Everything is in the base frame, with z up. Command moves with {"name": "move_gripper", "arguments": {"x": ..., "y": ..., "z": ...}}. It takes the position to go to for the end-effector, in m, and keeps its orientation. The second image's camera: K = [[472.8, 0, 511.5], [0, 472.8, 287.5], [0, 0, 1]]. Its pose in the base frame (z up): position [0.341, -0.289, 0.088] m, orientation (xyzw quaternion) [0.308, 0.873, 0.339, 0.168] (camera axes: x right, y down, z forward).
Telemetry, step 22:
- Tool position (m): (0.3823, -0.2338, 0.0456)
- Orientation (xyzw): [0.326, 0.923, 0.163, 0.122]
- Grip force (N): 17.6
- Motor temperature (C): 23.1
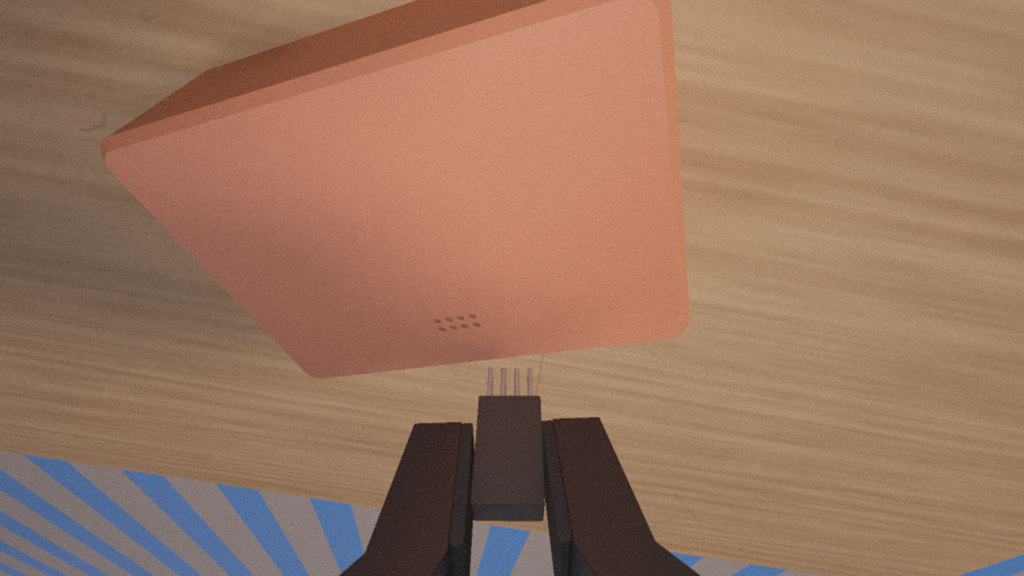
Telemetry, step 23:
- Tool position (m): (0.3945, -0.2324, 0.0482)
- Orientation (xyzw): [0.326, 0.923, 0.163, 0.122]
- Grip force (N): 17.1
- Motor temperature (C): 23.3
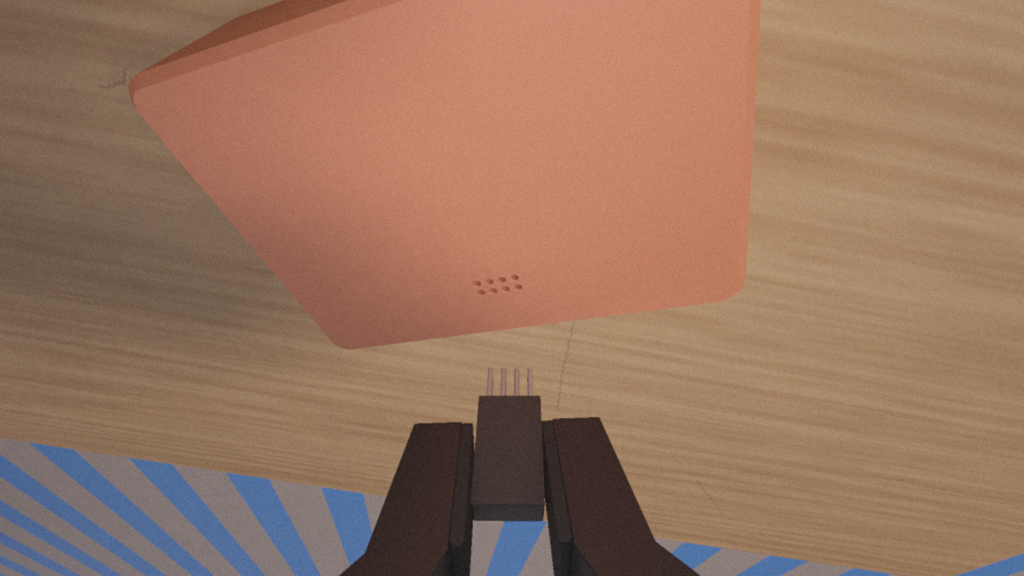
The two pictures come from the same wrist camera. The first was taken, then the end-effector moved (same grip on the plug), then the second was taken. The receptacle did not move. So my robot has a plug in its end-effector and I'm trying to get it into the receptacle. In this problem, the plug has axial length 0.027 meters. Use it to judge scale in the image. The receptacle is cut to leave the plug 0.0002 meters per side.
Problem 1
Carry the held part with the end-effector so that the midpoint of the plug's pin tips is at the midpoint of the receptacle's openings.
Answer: {"name": "move_gripper", "arguments": {"x": 0.3887, "y": -0.2443, "z": 0.0371}}
